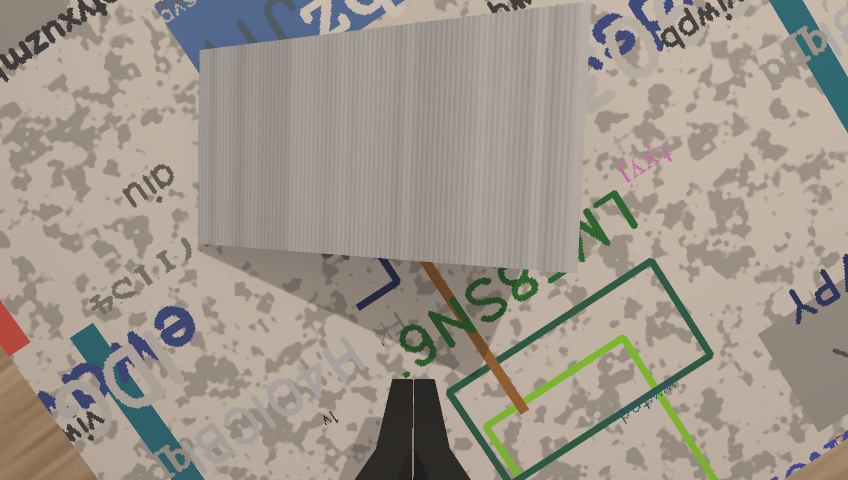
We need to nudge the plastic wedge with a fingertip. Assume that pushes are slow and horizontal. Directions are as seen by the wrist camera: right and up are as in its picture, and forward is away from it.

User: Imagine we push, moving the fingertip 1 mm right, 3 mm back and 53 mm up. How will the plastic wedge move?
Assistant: It slides along with almost no turn.

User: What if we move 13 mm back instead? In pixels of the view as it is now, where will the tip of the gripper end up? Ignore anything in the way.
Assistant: [412, 428]

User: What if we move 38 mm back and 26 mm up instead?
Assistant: [408, 329]
